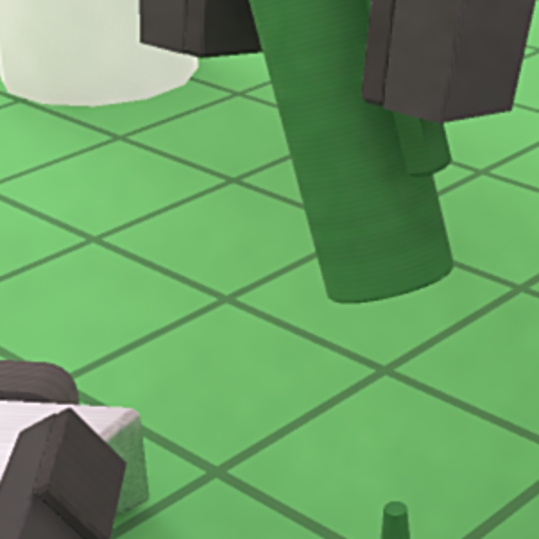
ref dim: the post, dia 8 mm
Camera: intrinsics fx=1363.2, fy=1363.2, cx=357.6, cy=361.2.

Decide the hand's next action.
Tilt the gripped workpiece's back end 14 deg to the right and 15 deg nearer to the camera, pivoting on its lower end. Move the gripped workpiece 1 mm nearer to the camera. Then slide it straight on.
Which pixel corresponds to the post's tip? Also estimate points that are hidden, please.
(395, 508)
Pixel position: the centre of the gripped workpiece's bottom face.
(391, 282)
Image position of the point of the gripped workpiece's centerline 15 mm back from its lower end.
(352, 125)
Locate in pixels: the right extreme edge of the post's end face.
(407, 508)
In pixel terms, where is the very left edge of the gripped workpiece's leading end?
(328, 297)
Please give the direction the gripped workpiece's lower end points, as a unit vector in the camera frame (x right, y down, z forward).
[0.24, 0.93, 0.27]
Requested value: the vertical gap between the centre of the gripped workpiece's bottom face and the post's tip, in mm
25 mm
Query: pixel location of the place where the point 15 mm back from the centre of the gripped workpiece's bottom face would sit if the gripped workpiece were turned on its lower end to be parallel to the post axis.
(391, 131)
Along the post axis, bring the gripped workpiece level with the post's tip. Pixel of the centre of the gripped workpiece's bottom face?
(391, 500)
